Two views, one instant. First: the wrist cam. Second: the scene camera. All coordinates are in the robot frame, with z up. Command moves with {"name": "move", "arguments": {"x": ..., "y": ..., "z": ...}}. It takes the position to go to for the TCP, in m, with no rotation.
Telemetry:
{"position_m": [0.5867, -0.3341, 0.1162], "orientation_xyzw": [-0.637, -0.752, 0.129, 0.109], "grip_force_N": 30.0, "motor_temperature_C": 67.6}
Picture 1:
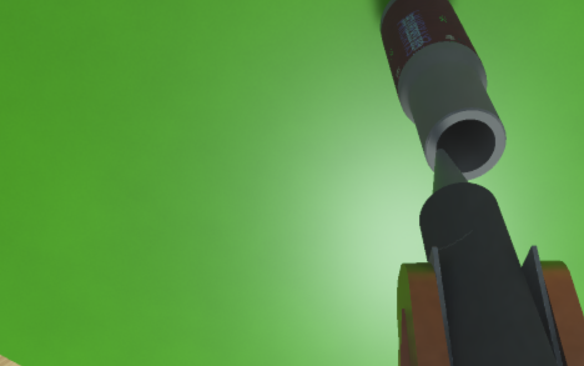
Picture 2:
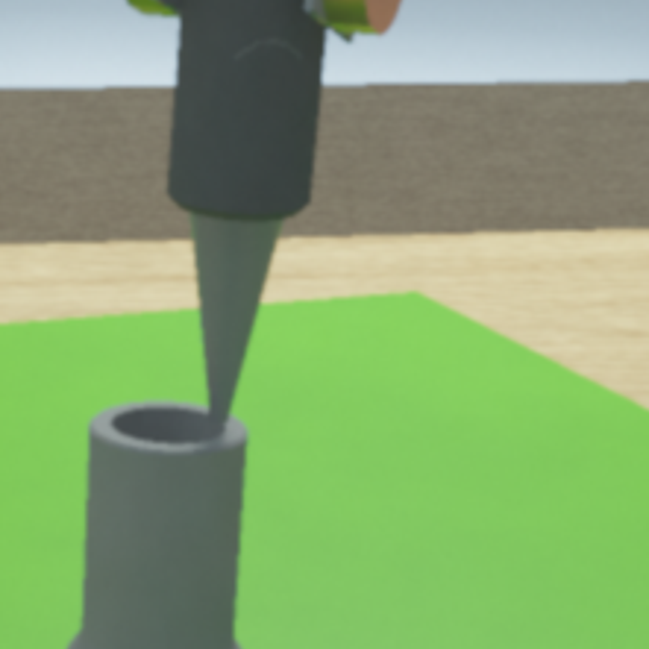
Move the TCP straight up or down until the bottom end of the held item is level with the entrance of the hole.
{"name": "move", "arguments": {"x": 0.5867, "y": -0.3341, "z": 0.1150}}
